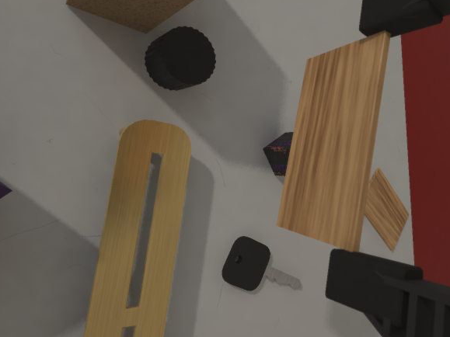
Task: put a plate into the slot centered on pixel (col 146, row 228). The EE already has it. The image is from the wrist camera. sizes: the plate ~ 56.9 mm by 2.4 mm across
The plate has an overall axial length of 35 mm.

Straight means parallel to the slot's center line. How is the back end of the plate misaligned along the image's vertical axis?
Tilted down
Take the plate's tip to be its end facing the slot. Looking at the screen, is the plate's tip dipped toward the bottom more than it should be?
No
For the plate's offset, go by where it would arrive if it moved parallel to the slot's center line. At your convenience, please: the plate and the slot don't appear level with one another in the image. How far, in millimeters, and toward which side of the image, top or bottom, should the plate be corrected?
Toward the bottom, 39.3 mm
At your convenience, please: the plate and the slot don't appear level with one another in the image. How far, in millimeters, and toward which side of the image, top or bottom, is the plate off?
Toward the top, 39.3 mm
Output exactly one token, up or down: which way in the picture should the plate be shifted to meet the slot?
down
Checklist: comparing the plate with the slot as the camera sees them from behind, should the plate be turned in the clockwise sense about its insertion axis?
No
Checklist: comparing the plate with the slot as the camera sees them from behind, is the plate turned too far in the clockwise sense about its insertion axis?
Yes
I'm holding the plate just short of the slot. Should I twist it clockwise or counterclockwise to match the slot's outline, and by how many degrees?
Counterclockwise, 4 degrees.
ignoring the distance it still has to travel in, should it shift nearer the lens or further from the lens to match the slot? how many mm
nearer the lens, 21.9 mm
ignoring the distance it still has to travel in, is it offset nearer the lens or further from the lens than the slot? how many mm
further from the lens, 21.9 mm
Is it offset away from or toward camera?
Away
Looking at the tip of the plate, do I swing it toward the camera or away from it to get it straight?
Toward
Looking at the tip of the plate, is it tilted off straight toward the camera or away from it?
Away
